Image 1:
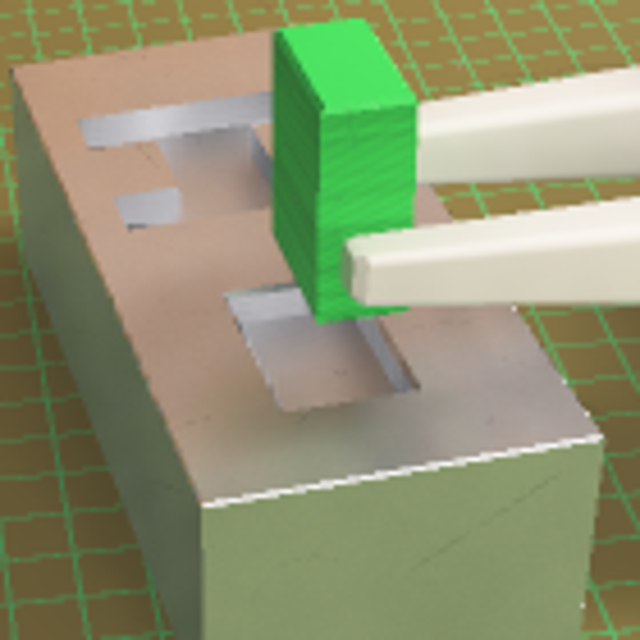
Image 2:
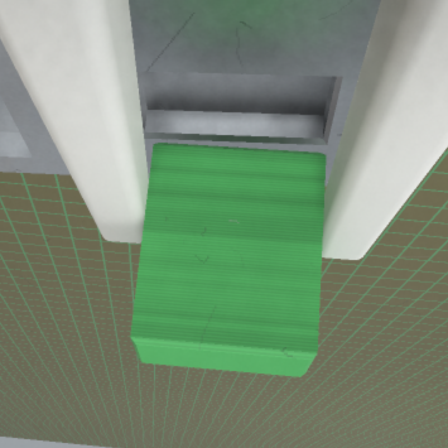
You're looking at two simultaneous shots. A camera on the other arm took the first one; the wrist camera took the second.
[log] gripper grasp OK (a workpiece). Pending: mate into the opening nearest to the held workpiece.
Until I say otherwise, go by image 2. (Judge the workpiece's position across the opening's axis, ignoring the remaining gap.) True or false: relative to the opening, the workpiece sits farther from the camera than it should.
False
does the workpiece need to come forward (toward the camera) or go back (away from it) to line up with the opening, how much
back, 2.1 mm
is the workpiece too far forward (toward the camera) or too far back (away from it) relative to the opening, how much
too far forward, 2.1 mm
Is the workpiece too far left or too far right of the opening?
right
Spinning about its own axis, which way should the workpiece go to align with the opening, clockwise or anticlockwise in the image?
It should go anticlockwise.
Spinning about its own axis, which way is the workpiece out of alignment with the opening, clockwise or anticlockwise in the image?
It's out clockwise.
